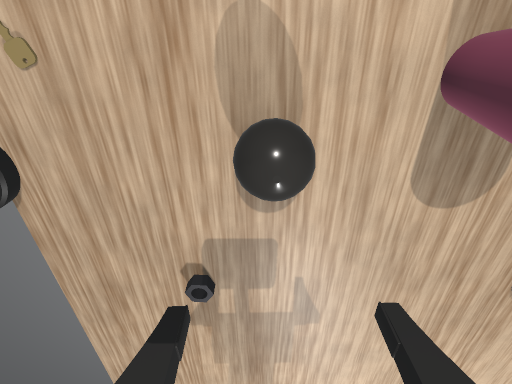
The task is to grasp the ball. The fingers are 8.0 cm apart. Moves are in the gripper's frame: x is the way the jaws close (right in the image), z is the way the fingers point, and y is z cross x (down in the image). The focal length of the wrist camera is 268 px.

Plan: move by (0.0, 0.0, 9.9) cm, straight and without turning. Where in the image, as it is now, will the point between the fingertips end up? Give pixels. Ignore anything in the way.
(270, 193)

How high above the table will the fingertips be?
7.6 cm

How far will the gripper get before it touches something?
All the way

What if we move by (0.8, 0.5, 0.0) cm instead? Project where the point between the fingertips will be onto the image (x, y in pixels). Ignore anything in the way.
(300, 316)

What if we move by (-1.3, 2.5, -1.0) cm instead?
(254, 367)

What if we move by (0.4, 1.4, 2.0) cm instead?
(285, 293)

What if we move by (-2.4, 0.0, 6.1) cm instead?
(235, 224)
